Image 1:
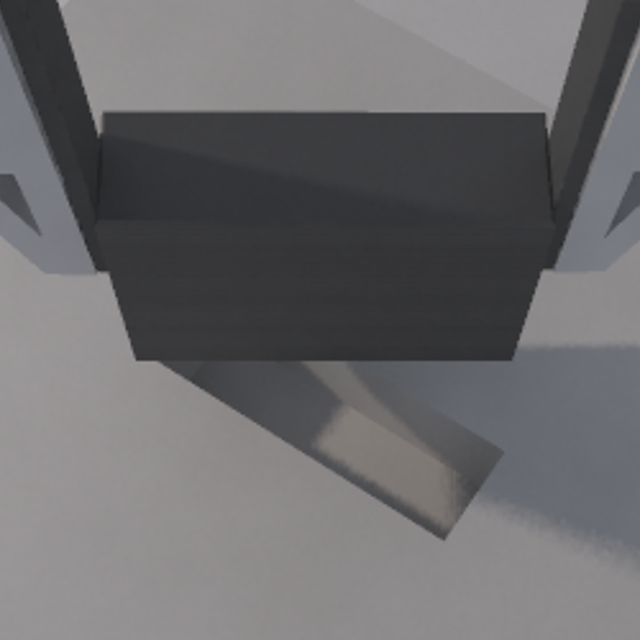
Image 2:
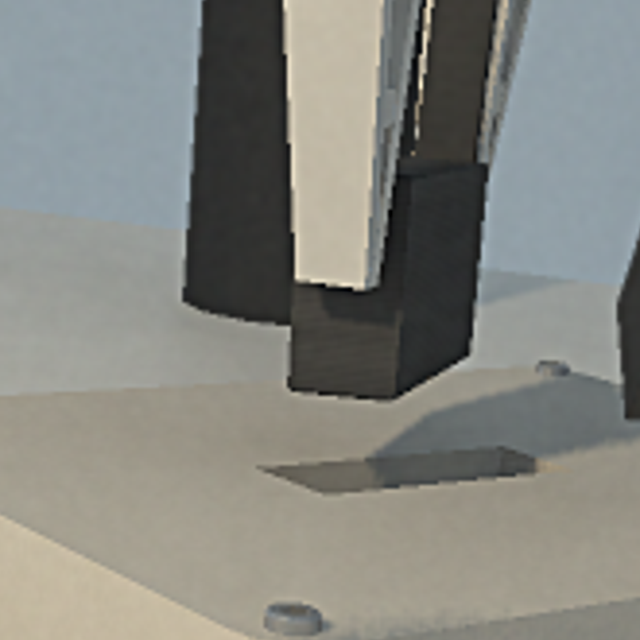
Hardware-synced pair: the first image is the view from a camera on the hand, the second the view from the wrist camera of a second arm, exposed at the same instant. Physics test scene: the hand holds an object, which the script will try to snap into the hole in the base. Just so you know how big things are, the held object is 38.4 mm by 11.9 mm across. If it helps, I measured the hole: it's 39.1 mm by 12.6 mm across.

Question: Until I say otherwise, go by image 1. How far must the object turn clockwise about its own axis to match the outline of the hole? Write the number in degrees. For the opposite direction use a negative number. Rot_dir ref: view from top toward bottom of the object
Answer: 35

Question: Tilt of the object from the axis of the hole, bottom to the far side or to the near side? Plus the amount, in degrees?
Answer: near side, 2 deg

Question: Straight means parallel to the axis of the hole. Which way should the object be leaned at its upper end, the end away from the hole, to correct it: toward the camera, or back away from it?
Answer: Toward the camera

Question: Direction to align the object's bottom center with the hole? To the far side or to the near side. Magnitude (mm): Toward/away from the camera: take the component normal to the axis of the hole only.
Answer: near side, 5.5 mm
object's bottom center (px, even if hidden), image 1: (324, 312)
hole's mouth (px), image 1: (326, 404)
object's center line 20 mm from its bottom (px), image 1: (325, 182)
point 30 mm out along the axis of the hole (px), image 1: (323, 247)
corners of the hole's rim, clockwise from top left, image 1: (217, 276), (505, 451), (444, 541), (152, 358)
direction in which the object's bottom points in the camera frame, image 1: [-0.02, 0.32, 0.95]
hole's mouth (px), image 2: (420, 469)
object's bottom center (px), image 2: (385, 373)
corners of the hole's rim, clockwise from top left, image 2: (256, 468), (502, 446), (574, 470), (325, 495)
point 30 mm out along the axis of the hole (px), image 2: (455, 194)
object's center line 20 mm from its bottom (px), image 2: (400, 186)
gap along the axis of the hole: 10.1 mm
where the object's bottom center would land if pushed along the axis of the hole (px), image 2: (374, 462)
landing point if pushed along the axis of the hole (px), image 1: (325, 359)
